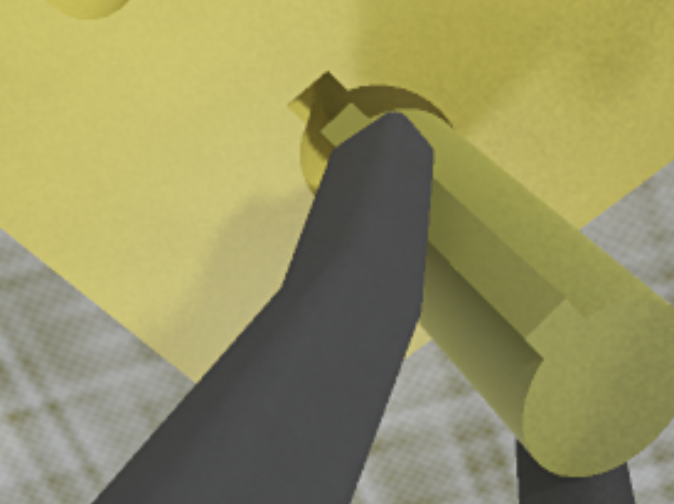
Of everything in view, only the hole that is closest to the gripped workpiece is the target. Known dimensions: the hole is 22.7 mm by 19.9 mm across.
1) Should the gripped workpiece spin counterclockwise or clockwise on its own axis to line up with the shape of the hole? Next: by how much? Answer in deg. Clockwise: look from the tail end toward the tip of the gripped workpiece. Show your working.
Across its tip, its midline runs from [341, 232] to [449, 127]
Matched to the hole, that would run from [346, 236] to [445, 123]
So it's rolled about 5° clockwise
Answer: Counterclockwise, 5°
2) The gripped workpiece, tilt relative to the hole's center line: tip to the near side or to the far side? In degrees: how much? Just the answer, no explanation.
Far side, 6°
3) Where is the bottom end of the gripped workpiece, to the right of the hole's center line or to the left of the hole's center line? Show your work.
Tip at [396, 180], hole at [380, 159]
Gap along the axis ≈ 9.7 mm
Pushed straight in, it lands at [400, 142]
Its miss has a component of 17.4 px right
Scale that way ≈ 8.18 px/mm
Offset = 17.4 / 8.18 = 2.1 mm
Answer: Right
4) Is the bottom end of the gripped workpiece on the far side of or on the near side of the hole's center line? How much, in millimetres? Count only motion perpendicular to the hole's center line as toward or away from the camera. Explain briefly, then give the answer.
Tip at [396, 180], hole at [380, 159]
Gap along the axis ≈ 9.7 mm
Pushed straight in, it lands at [400, 142]
Its miss has a component of 18.7 px to the near side
Scale that way ≈ 7.26 px/mm
Offset = 18.7 / 7.26 = 2.6 mm
Answer: Near side, 2.6 mm
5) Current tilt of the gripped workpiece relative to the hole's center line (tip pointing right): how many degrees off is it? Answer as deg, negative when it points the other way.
-27
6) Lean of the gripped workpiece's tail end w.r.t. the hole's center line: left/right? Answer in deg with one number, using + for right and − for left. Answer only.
27
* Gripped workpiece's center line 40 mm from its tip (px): [581, 359]
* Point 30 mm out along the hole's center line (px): [360, 295]
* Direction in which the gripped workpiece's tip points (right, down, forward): [-0.48, -0.38, 0.79]
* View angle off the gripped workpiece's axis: 35°
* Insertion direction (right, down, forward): [-0.02, -0.46, 0.89]
